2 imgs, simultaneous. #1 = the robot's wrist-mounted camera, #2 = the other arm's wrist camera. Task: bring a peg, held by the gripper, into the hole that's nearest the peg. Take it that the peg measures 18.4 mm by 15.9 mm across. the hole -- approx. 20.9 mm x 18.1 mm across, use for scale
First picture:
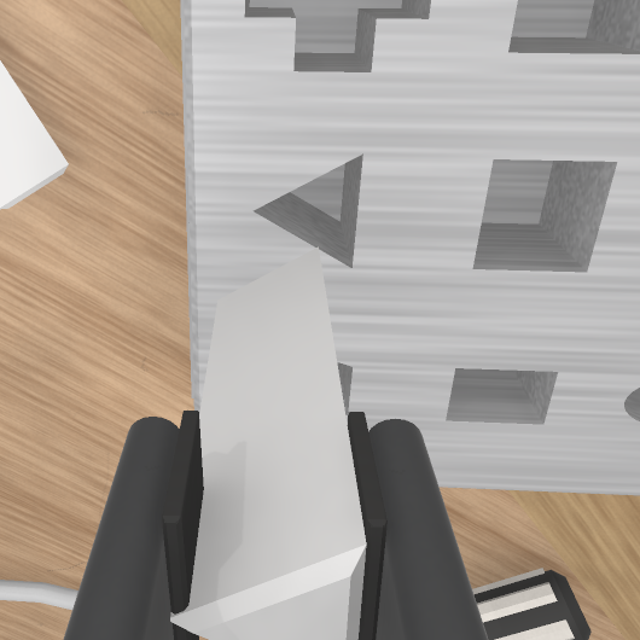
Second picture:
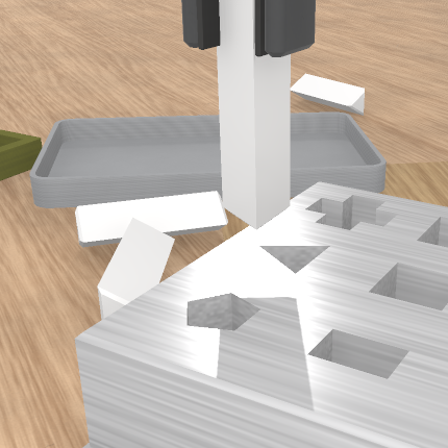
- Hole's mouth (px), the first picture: [322, 212]
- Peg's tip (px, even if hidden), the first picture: [283, 296]
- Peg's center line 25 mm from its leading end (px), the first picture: [286, 385]
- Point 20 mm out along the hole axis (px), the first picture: [331, 259]
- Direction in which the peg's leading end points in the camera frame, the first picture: [0.06, -0.45, 0.89]
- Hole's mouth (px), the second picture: [295, 254]
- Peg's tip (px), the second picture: [256, 217]
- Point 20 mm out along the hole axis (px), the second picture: [295, 188]
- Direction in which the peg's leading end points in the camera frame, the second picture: [-0.02, 0.90, 0.44]
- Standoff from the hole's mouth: 13.4 mm
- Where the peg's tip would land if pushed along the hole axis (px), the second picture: [257, 262]
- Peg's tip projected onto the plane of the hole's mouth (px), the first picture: [282, 262]
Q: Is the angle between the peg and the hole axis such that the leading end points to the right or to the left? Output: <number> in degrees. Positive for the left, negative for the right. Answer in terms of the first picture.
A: 0
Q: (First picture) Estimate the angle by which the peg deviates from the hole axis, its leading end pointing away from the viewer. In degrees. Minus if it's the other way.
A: 0
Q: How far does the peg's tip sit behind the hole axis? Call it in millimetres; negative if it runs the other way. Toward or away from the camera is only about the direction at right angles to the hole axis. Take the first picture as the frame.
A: 8.6
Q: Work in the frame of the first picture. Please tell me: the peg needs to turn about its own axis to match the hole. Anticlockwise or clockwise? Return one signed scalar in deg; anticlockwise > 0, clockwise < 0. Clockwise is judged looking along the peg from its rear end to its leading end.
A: -2
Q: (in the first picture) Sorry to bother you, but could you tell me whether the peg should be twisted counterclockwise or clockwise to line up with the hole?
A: Clockwise
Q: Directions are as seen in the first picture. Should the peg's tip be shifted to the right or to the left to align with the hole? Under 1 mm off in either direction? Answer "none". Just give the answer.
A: Right
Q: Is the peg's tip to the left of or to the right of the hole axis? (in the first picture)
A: Left
